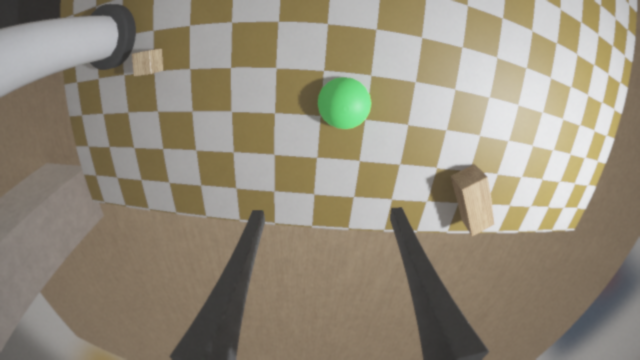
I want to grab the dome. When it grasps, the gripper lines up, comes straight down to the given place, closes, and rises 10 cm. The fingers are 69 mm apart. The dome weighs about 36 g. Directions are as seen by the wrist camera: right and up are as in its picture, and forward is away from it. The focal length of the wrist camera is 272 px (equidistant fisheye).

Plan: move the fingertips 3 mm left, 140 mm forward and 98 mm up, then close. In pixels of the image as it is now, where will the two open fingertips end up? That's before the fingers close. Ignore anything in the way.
(289, 107) and (352, 105)

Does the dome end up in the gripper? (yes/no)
no

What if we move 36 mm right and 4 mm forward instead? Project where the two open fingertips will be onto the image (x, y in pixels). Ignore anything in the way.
(330, 215) and (446, 210)

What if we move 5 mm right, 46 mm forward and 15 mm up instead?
(284, 185) and (381, 183)
